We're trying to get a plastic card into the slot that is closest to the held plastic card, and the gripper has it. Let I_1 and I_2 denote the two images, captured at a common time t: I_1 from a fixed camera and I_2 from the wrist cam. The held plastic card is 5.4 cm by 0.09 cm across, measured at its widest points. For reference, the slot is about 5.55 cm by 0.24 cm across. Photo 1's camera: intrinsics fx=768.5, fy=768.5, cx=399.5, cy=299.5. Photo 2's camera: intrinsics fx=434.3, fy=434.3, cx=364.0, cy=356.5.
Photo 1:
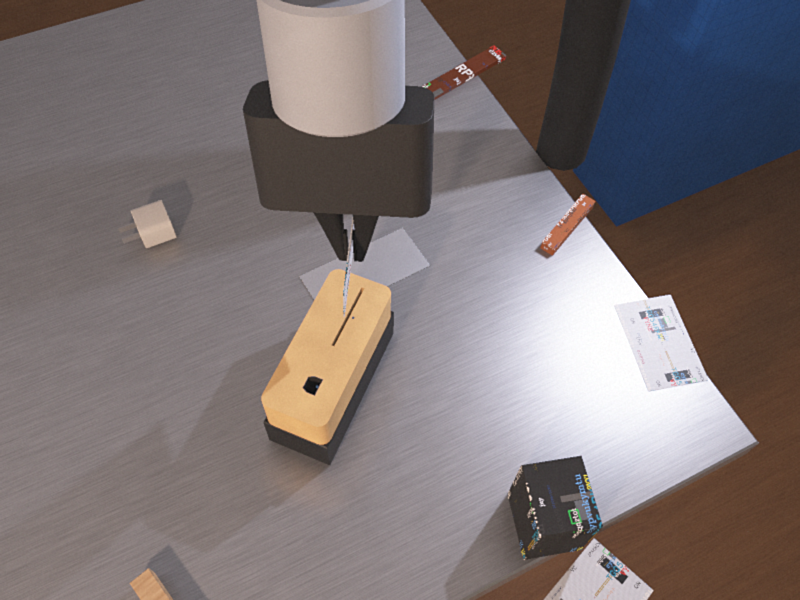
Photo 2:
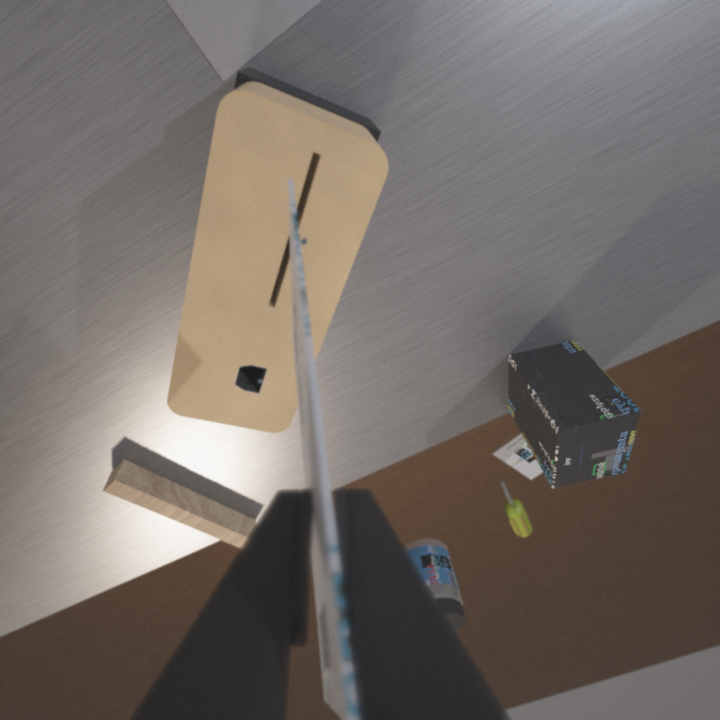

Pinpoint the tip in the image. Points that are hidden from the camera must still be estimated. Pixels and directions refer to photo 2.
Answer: [292, 276]
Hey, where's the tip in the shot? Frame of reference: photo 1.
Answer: [348, 280]
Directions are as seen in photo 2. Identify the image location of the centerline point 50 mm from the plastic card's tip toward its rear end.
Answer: [311, 464]
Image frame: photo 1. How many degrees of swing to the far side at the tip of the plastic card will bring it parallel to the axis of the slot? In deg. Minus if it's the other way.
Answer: -19
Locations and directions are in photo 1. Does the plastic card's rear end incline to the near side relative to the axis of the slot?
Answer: yes
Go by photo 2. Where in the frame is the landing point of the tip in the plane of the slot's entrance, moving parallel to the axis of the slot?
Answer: [295, 221]
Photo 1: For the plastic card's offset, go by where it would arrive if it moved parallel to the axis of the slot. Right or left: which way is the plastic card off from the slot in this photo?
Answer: It's off to the right.
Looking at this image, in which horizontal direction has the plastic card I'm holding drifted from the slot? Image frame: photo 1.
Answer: To the right.
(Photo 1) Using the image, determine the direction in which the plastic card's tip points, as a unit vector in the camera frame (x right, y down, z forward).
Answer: [-0.07, 0.21, 0.98]
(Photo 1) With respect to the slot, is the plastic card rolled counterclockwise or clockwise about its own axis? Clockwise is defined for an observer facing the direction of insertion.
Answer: counterclockwise
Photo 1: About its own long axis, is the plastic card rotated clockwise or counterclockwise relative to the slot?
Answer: counterclockwise
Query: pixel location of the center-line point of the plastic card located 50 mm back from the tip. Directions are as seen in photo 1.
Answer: [348, 263]
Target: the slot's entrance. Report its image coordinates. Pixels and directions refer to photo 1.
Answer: [348, 316]
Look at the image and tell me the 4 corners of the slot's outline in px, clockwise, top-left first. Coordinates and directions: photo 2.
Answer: [313, 152], [320, 155], [274, 307], [268, 305]
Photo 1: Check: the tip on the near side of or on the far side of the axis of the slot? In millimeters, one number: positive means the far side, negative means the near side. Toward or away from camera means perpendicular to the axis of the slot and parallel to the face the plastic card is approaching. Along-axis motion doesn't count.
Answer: 5.1
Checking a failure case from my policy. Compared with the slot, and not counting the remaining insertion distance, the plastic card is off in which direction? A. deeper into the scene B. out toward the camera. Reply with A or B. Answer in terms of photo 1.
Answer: A
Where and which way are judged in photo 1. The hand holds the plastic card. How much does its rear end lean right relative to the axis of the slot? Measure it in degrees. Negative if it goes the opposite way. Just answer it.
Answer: 1
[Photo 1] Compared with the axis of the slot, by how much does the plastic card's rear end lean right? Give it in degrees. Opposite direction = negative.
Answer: 1
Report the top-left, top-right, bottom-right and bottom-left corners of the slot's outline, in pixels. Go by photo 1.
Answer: [361, 287], [364, 288], [334, 346], [331, 345]
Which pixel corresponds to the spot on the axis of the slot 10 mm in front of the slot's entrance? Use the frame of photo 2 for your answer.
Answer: [291, 248]
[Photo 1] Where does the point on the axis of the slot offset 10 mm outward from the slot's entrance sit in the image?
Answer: [347, 309]
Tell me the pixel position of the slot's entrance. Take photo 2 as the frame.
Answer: [292, 237]
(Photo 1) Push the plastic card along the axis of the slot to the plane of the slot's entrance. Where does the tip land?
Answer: [350, 310]
